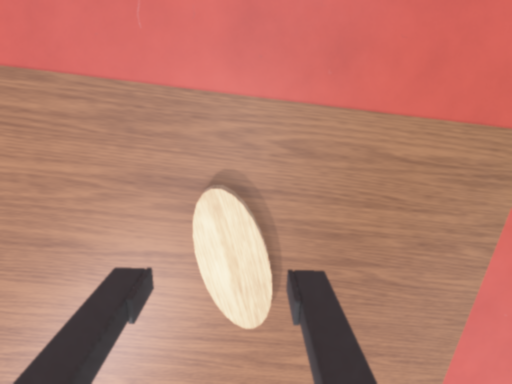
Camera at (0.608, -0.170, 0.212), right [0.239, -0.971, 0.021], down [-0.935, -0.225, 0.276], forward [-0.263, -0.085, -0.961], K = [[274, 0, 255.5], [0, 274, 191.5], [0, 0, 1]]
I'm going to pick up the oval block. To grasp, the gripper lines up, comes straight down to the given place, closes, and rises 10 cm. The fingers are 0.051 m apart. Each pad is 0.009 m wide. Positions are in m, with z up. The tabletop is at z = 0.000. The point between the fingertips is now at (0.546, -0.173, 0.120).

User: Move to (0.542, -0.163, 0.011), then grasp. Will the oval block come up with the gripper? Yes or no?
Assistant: No
